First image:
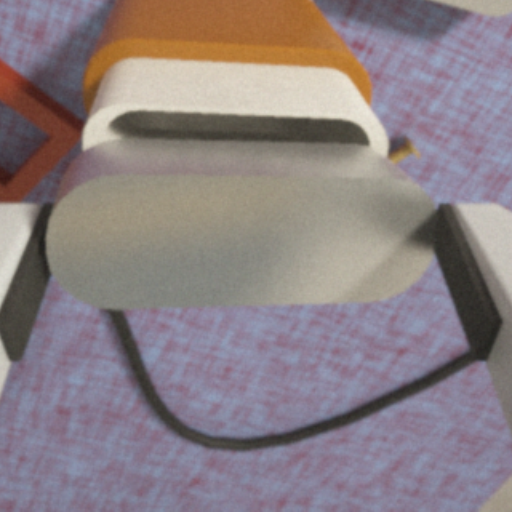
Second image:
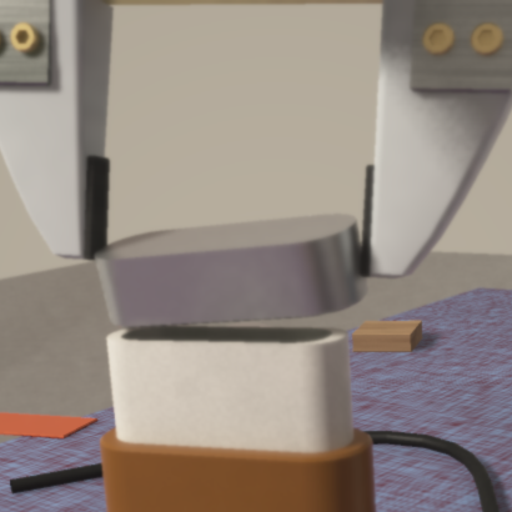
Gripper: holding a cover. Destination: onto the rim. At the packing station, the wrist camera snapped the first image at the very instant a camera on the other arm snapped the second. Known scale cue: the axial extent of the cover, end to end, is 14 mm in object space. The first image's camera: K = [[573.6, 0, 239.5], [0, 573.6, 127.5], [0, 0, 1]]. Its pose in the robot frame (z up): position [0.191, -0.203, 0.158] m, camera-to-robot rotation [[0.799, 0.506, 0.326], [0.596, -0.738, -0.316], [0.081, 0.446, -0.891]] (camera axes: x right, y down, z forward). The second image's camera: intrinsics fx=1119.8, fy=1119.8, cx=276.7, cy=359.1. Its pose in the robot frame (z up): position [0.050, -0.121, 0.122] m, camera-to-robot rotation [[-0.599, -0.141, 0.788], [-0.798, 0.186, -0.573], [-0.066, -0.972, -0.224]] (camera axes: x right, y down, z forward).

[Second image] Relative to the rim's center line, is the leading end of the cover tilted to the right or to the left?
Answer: right
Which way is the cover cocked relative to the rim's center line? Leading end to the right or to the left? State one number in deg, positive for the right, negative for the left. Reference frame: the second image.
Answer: 7
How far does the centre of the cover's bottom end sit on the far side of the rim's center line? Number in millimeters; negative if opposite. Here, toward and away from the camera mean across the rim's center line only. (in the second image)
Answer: 5.5
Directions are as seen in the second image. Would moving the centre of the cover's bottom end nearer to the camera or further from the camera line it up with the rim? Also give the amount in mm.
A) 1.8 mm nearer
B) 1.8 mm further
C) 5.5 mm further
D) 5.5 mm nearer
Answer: D
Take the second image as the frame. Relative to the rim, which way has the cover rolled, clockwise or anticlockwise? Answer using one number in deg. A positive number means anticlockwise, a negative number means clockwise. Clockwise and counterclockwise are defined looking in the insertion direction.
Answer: -1
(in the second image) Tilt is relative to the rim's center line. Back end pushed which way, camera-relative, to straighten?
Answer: Away from the camera.
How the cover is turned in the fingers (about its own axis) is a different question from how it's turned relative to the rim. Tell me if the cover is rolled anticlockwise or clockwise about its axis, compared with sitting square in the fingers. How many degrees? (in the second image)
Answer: 5° clockwise
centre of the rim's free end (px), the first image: (239, 150)
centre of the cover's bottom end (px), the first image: (237, 199)
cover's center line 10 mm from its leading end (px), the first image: (248, 230)
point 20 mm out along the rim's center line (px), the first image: (252, 228)
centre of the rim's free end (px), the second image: (224, 334)
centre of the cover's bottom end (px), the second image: (235, 305)
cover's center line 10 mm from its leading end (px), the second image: (225, 255)
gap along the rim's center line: 4.3 mm
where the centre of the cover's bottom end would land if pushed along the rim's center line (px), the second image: (237, 327)
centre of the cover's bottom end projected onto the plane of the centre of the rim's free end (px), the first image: (235, 184)
